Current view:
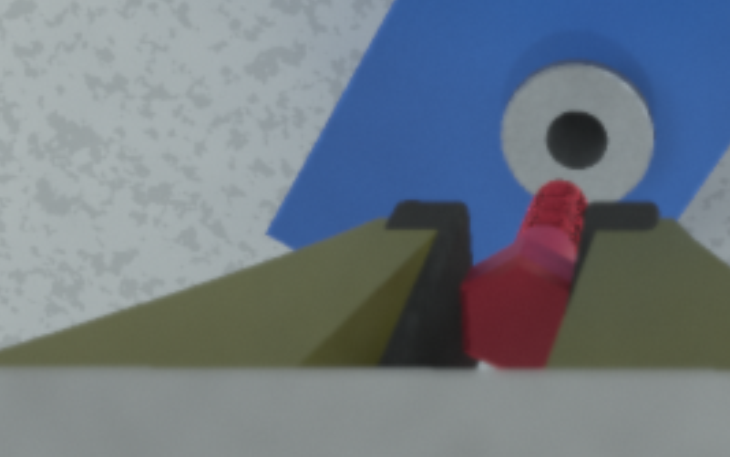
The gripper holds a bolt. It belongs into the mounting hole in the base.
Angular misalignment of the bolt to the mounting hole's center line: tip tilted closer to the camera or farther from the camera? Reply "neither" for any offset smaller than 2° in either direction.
Farther
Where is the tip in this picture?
(560, 206)
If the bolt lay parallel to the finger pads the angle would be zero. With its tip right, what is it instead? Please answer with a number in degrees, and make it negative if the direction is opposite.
-0.4
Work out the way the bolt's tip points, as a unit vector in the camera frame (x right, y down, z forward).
[0.01, -0.32, 0.95]
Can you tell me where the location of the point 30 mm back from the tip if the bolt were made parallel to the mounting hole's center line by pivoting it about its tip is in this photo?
(529, 337)
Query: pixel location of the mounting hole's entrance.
(576, 140)
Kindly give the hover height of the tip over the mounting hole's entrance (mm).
21 mm
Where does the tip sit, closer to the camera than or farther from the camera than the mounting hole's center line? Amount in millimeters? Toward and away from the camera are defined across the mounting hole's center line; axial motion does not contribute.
0 mm
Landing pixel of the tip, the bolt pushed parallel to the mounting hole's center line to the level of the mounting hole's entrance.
(575, 142)
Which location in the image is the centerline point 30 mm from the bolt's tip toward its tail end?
(529, 296)
